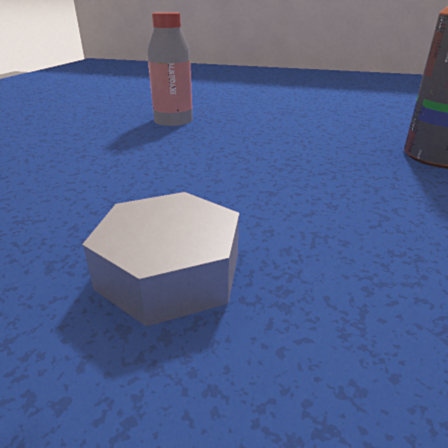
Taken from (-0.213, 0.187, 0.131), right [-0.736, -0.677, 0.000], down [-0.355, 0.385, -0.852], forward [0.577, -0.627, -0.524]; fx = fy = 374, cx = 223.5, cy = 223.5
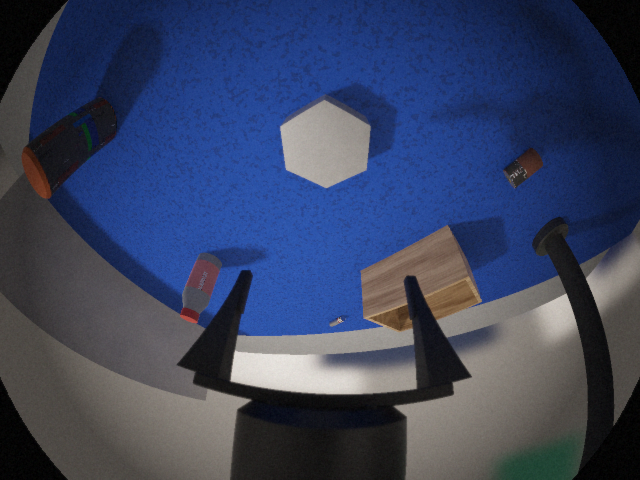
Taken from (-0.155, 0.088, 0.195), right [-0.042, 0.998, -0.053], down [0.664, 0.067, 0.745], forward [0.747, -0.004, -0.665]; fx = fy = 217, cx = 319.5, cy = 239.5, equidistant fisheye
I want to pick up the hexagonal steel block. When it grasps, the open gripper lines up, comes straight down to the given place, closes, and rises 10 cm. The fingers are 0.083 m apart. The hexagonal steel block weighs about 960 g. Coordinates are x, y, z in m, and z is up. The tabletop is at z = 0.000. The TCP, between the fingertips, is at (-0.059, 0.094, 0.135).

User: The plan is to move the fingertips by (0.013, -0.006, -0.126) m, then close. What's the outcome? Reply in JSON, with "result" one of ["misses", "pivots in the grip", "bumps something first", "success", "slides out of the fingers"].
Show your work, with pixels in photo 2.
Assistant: Open fingertips: (283, 172) and (366, 174)
Their height above the table: 0.009 m
Way in: clear.
The fingers overlap it by 0.020 m from their tips.
They meet a corner or a slope.
That's too steep for friction to hold.
Answer: {"result": "slides out of the fingers"}

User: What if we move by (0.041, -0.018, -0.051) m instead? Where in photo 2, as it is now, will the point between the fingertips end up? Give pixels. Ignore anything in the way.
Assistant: (304, 248)

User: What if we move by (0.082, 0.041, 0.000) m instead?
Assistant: (368, 328)
